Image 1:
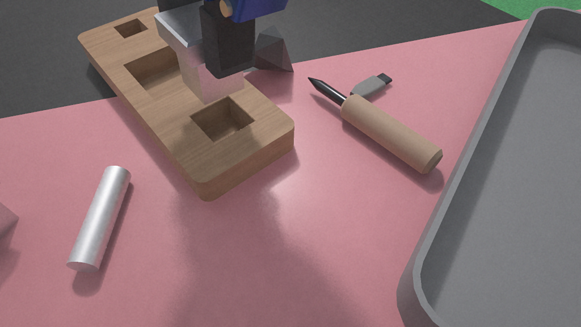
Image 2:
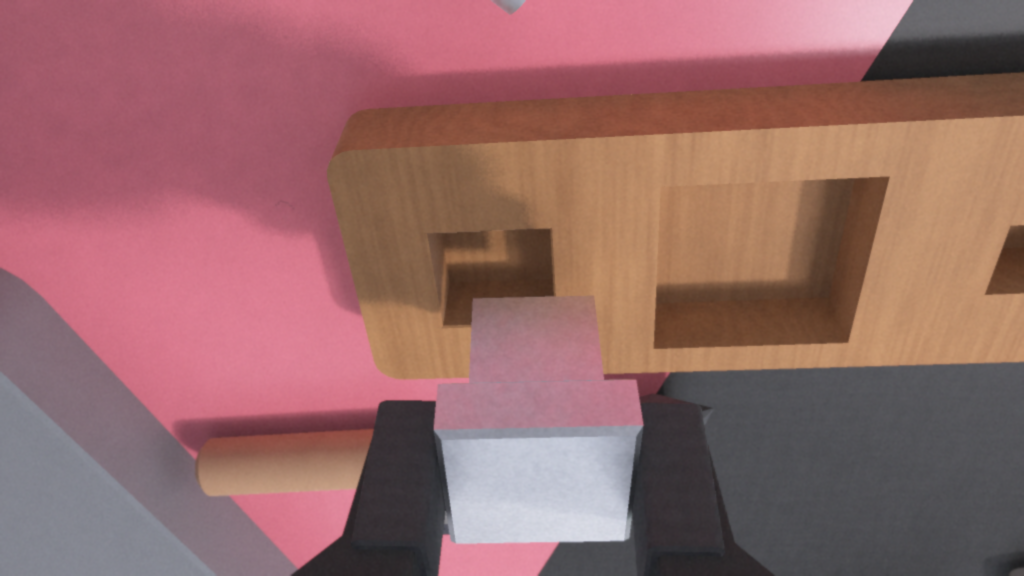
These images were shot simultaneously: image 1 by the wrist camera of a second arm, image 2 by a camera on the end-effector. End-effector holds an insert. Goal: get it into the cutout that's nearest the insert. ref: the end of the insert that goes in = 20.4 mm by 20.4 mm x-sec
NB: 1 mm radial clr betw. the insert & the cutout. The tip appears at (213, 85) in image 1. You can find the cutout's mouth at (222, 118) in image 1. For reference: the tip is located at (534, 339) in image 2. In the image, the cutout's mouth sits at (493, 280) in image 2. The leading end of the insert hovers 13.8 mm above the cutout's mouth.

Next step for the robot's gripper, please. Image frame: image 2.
Tilt the insert's rear end 2° left and 3° closer to the camera, pivoting on its tip. Turn it 3° counterclockwise, as seen from its rear end. Move the insert 8.0 mm left and 1.9 mm closer to the camera. Then guide it straight in.
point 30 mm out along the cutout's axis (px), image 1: (211, 66)
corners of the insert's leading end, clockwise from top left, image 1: (183, 81), (221, 67), (244, 88), (204, 105)
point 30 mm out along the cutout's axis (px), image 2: (483, 397)
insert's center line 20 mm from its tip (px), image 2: (537, 429)
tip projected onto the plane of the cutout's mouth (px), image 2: (535, 290)
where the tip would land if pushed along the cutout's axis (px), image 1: (218, 107)
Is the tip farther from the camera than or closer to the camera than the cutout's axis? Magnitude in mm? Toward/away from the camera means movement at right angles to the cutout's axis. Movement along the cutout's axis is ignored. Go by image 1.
8.1 mm farther
